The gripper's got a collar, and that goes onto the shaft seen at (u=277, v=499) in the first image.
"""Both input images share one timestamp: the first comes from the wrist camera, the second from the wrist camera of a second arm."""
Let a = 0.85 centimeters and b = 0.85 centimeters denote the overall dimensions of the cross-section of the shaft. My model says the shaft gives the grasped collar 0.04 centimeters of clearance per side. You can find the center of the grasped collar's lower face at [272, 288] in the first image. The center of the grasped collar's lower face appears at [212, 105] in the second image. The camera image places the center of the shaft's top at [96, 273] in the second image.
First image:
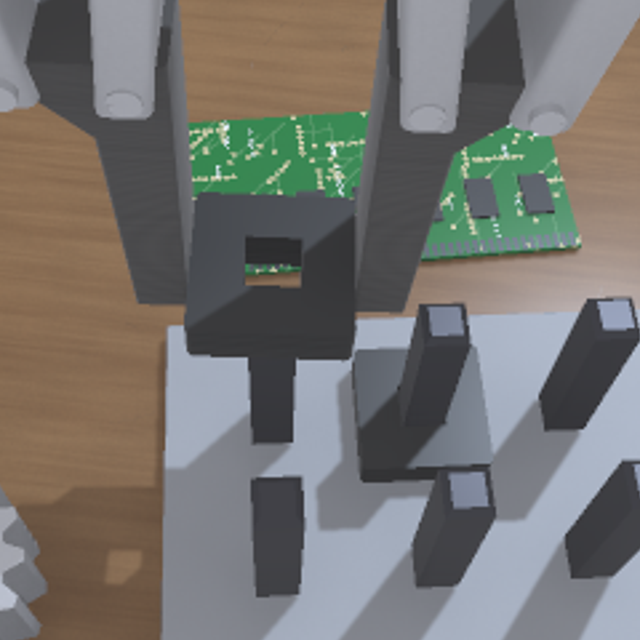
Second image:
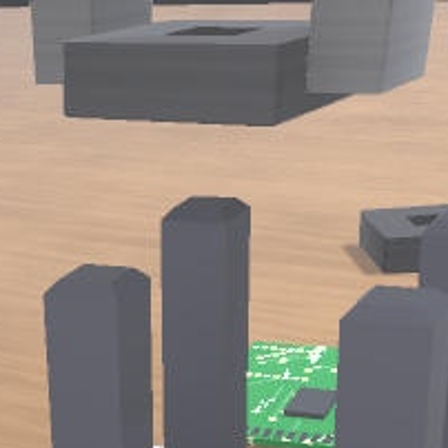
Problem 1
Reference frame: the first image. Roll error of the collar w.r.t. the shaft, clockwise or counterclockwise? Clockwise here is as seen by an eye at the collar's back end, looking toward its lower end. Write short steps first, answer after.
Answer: Across its lower end, its midline runs from [192, 285] to [351, 291]
Matched to the shaft, that would run from [191, 290] to [351, 286]
So it's rolled about 4° clockwise
Answer: Clockwise
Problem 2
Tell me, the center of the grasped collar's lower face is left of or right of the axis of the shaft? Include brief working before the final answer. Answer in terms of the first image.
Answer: Lower end at [272, 288], shaft at [277, 499]
Gap along the axis ≈ 11.3 mm
Pushed straight on, it lands at [272, 320]
Its miss has a component of 5.2 px left
Scale that way ≈ 5.93 px/mm
Offset = 5.2 / 5.93 = 0.9 mm
Answer: Left
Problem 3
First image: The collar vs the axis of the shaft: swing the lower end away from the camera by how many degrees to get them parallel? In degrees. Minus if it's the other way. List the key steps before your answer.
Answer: Lower end at [272, 288]
10 mm back along its center line: [273, 255]
If it were straight, that would be at [272, 257]
The difference has a component of 2.1 px away from the camera
At about 5.33 px/mm, that's 2.1 / 5.33 = 0.4 mm
Its back end leans asin(0.4 / 10) = 2° that way, so its lower end points toward the camera
Answer: 2
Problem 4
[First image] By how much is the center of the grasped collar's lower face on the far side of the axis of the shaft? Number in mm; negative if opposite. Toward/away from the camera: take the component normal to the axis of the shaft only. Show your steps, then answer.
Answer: The first image: lower end at [272, 288], shaft at [277, 499]
The second image: lower end at [212, 105], shaft at [96, 273]
Let g be the gap along the axis, d the offset away from the first image's camera, and s the offset to the right in the first image
s ≈ -0.9 mm
In the first image it looks 34.4 mm out along the axis: 0.32 g + 0.95 d + 0.01 s = 34.4
In the second image it looks 18.9 mm out along the axis: 0.96 g + 0.24 d - 0.13 s = 18.9
Solving: g = 11.5 mm, d = 32.4 mm
Answer: 32.4
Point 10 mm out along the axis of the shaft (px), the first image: [277, 478]
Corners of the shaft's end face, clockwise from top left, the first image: [259, 482], [294, 481], [296, 516], [260, 518]
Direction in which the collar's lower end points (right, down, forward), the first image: [-0.07, 0.57, 0.82]
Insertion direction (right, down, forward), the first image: [-0.06, 0.53, 0.84]
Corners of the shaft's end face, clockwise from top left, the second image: [59, 278], [83, 263], [133, 267], [110, 282]
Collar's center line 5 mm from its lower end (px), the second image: [213, 61]
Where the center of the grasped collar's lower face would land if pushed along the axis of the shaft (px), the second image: [211, 199]
